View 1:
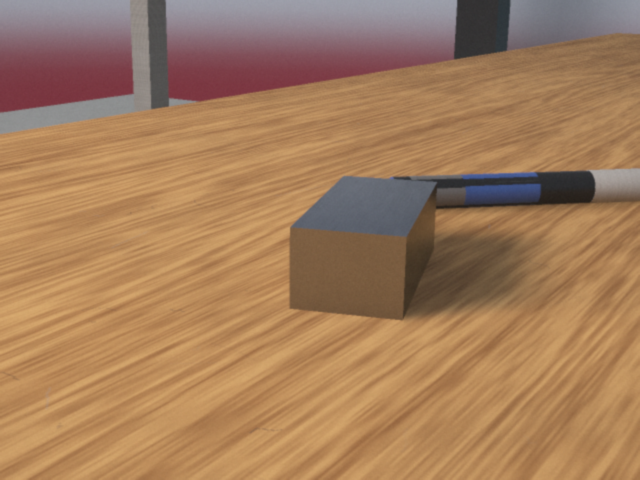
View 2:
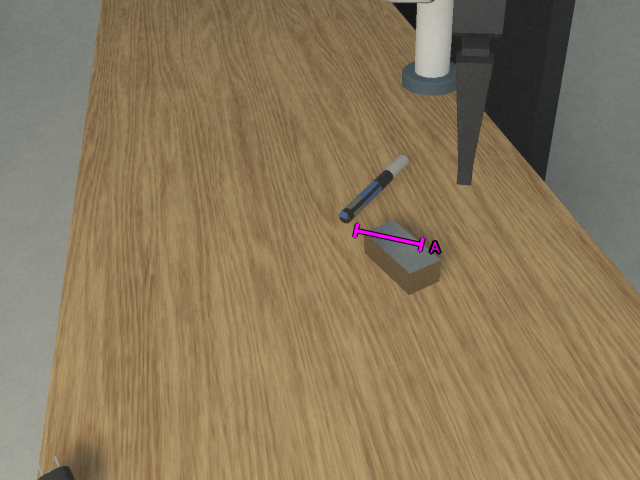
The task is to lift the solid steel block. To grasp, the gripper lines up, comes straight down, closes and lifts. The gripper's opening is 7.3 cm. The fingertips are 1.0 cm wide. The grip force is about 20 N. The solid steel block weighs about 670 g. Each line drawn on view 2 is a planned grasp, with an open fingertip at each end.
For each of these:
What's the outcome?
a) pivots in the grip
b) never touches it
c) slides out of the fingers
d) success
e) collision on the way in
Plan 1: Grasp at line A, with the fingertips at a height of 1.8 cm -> c
